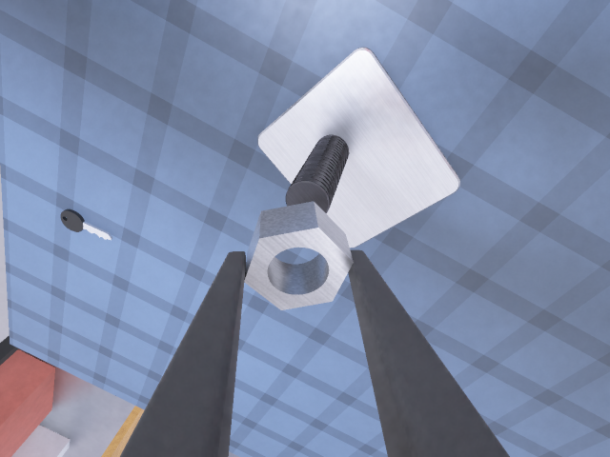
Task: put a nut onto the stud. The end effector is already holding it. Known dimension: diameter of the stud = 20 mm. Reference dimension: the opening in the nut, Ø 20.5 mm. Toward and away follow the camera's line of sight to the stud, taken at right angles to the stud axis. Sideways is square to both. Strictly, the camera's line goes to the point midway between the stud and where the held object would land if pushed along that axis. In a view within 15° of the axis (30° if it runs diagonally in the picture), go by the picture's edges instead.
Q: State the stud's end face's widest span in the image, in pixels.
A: 43 px

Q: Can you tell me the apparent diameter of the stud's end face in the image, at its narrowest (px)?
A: 37 px

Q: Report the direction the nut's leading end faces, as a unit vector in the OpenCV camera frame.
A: [-0.07, -0.56, 0.83]

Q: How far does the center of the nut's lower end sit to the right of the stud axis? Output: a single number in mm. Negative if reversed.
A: 3

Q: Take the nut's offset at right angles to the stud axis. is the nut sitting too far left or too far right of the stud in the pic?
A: too far right

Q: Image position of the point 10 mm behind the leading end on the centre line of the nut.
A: [297, 259]

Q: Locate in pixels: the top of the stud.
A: [306, 202]

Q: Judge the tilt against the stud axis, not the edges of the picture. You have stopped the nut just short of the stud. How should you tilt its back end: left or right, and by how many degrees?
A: Left, 16°

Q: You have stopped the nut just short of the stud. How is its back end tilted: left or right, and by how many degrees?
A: Right, 16°

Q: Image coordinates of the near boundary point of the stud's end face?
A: [315, 184]

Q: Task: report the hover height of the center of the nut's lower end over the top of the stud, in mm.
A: 26 mm

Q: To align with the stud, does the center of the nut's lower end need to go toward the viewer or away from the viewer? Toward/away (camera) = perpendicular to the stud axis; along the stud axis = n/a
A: Toward

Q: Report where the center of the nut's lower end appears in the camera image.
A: [296, 242]

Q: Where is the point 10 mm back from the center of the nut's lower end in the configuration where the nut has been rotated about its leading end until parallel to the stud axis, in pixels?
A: [288, 258]

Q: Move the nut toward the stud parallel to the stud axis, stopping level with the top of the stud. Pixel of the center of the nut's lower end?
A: [311, 209]
